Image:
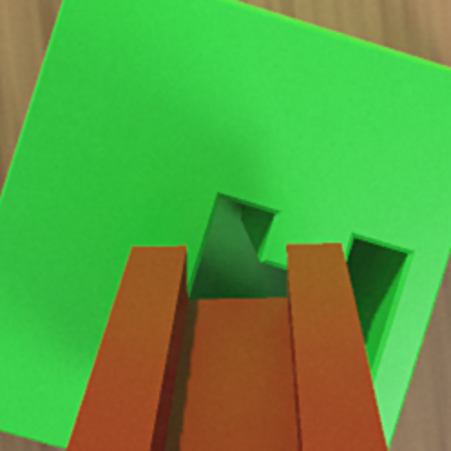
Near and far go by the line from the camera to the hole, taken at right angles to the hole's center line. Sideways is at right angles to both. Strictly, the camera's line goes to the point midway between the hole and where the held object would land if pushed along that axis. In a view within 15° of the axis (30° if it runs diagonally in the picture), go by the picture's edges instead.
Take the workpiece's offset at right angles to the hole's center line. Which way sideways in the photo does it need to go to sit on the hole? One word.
right
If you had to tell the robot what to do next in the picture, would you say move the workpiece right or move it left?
I'd say move it right.
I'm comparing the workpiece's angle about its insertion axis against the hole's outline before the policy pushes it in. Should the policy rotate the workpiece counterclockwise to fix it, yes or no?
No.
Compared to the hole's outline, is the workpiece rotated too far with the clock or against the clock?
against
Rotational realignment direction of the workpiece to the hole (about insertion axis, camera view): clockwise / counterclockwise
clockwise
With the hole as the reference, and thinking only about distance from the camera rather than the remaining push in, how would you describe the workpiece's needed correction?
Further from the camera
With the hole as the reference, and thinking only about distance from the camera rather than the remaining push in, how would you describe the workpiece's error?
Closer to the camera than the target
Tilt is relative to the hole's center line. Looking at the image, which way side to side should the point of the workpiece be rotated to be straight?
Left
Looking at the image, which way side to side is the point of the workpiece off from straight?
Right
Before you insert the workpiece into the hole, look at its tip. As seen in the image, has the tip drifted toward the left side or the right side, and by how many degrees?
The right side, 6 degrees
